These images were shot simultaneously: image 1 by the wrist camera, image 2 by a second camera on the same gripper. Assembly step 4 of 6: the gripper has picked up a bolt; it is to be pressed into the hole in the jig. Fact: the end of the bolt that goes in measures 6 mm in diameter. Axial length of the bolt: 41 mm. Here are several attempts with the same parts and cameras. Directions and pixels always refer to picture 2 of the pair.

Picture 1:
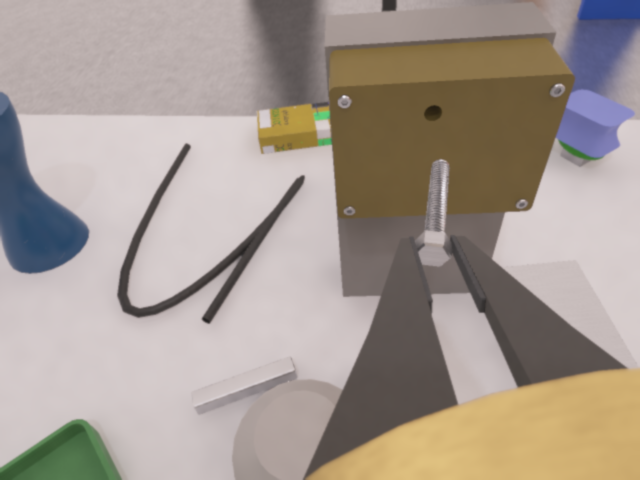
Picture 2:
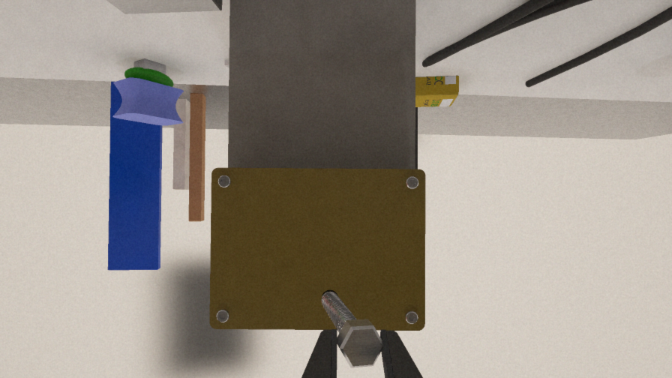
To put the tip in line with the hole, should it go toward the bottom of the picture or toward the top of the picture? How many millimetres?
6 mm down

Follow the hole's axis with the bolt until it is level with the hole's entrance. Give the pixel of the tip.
(330, 283)

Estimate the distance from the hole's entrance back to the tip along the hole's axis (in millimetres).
24

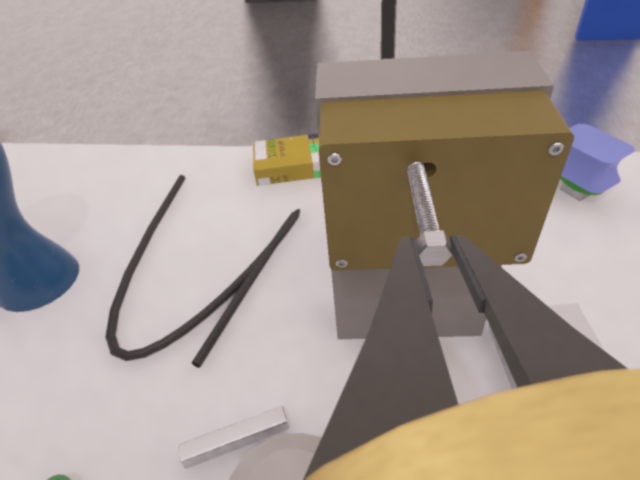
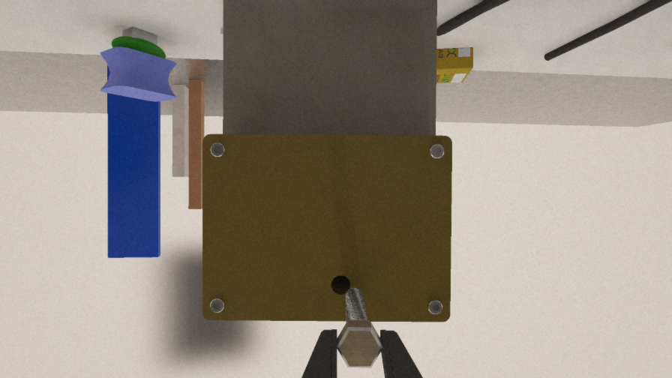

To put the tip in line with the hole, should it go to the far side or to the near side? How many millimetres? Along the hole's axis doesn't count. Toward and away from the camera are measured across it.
3 mm to the near side

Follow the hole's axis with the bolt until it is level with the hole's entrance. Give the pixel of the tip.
(353, 293)

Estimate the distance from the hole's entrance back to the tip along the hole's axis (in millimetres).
3
